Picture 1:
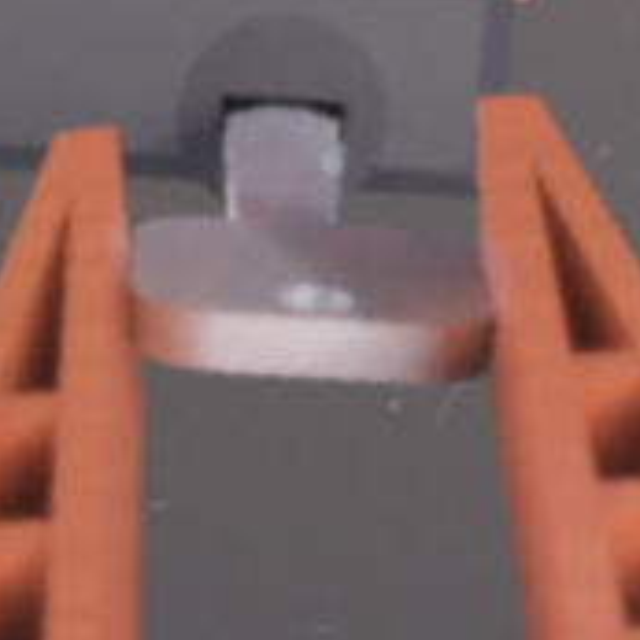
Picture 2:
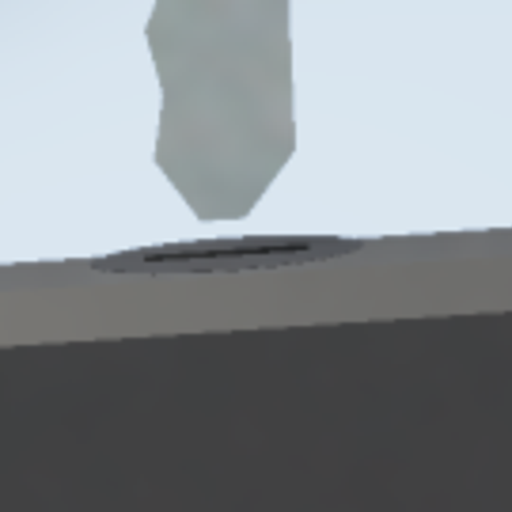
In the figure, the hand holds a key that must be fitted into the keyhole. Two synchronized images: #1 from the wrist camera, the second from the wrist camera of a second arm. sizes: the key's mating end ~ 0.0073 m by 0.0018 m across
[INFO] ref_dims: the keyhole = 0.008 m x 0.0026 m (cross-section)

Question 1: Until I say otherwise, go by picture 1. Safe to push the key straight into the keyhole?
Yes. It's lined up and straight, so push it straight in.

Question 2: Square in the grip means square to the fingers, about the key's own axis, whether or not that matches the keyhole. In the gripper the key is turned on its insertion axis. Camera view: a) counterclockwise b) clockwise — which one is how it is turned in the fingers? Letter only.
b

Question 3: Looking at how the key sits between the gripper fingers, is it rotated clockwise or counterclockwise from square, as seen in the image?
Clockwise
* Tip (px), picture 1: (283, 122)
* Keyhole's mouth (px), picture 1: (282, 118)
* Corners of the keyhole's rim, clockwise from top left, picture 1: (220, 94), (347, 102), (343, 141), (217, 133)
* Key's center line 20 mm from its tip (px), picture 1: (295, 202)
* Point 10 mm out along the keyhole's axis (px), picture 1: (287, 155)
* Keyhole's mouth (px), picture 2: (226, 254)
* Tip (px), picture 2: (223, 218)
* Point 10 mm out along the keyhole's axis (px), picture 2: (214, 38)
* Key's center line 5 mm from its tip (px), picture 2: (217, 110)
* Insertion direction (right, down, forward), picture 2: [0.08, 0.94, 0.34]
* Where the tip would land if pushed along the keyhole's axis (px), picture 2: (225, 254)
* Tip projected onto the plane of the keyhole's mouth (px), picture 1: (283, 116)
